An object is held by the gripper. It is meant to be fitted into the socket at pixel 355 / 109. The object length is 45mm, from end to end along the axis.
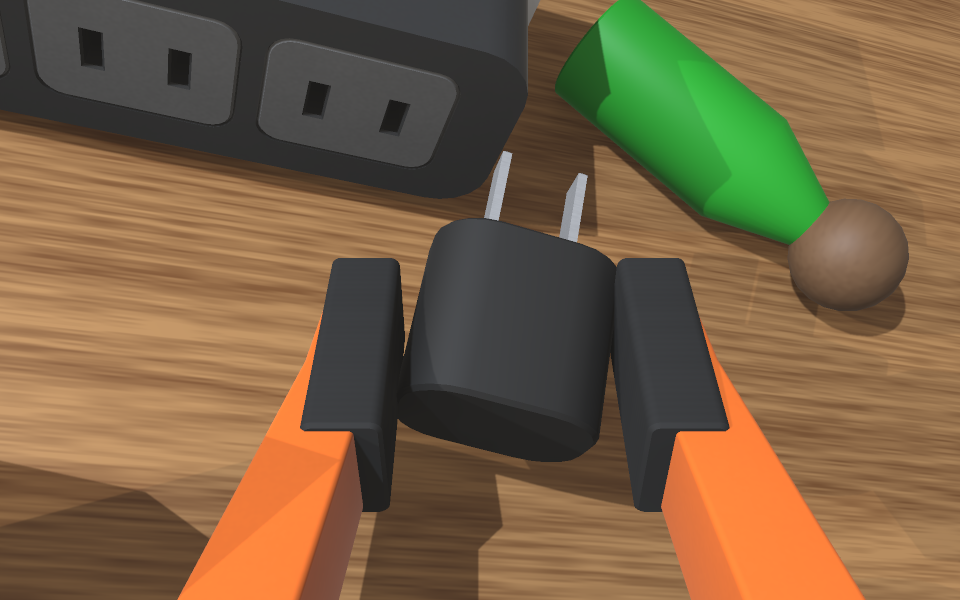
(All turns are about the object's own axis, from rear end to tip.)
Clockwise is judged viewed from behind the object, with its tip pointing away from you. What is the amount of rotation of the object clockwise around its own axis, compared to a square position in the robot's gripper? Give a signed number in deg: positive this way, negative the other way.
+13.1
